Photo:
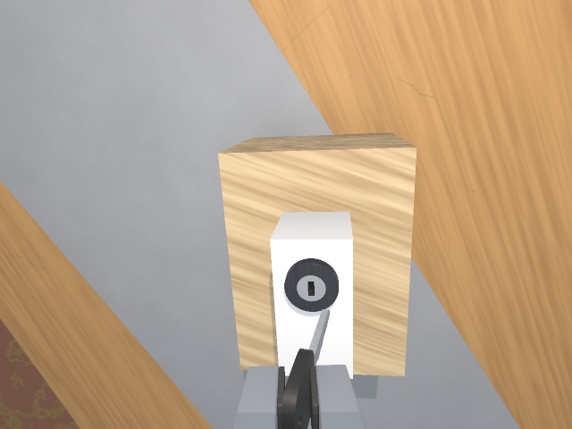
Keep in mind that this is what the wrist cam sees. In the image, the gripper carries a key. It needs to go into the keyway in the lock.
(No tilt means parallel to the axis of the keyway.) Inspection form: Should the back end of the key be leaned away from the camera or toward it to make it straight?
The back end should be leaned 3° toward the camera.
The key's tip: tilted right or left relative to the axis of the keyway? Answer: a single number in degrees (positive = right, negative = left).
9
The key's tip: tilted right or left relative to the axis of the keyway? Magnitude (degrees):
9° right
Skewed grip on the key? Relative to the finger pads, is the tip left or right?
right
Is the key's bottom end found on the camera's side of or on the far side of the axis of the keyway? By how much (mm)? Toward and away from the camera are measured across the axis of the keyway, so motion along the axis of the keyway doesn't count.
0.6 mm to the camera's side
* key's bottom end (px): (326, 312)
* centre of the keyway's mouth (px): (311, 288)
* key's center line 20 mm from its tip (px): (316, 347)
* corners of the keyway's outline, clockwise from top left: (307, 281), (314, 281), (314, 295), (308, 295)
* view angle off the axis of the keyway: 29°
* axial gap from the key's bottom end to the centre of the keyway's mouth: 17.7 mm
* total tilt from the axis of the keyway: 9°
